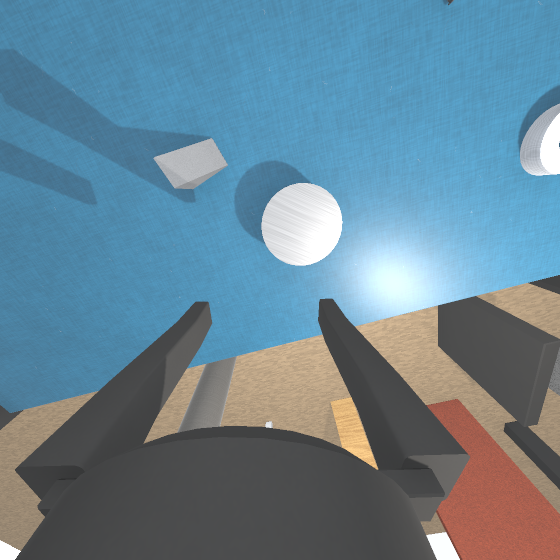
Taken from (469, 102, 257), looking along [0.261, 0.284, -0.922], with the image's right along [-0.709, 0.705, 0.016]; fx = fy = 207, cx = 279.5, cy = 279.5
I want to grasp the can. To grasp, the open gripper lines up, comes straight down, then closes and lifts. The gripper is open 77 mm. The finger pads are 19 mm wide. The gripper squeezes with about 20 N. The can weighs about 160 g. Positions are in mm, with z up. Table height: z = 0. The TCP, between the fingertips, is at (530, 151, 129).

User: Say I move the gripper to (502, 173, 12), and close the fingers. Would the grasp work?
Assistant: No.

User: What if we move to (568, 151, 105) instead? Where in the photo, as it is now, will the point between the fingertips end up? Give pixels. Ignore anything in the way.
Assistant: (235, 324)

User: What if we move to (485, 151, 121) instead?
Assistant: (309, 266)

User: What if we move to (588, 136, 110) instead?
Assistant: (205, 331)

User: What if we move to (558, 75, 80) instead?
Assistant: (181, 247)
